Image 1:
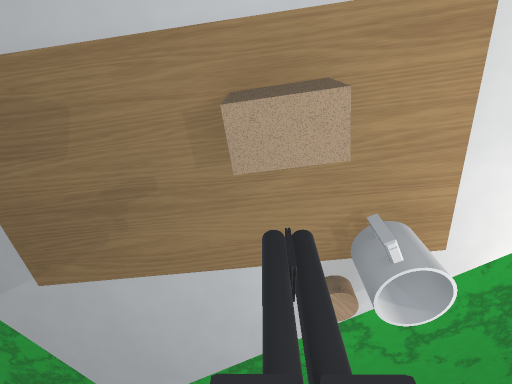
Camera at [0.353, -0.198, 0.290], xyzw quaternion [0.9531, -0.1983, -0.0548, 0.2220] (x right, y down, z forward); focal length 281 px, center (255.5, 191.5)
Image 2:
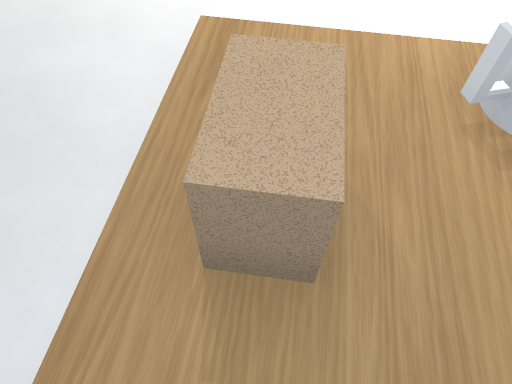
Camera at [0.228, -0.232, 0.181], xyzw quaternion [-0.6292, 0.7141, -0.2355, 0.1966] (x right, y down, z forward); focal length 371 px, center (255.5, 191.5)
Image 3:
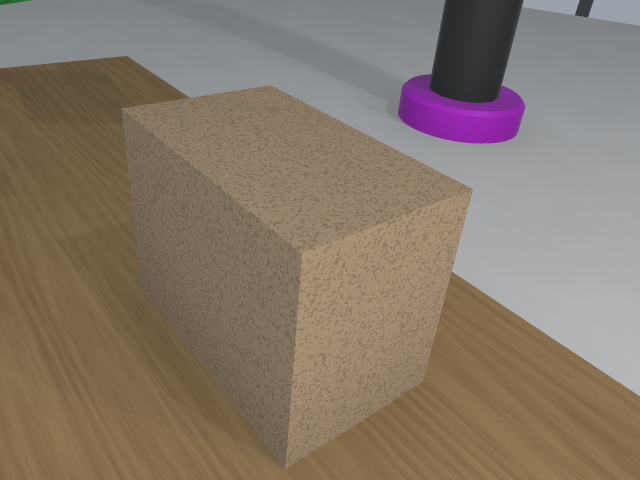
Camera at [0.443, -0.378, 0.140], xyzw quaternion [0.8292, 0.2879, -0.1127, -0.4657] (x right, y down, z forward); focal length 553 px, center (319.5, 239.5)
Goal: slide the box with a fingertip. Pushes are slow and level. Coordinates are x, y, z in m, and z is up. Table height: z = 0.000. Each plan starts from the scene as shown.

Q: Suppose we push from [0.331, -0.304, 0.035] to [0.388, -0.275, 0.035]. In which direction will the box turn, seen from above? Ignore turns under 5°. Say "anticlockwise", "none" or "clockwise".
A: anticlockwise

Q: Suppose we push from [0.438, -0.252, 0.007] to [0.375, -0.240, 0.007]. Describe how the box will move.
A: It slides, and turns counterclockwise by about 20° (seen from above).

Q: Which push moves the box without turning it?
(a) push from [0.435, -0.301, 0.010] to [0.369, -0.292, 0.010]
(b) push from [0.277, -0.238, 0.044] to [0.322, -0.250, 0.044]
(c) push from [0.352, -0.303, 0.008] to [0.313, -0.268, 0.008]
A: (b)
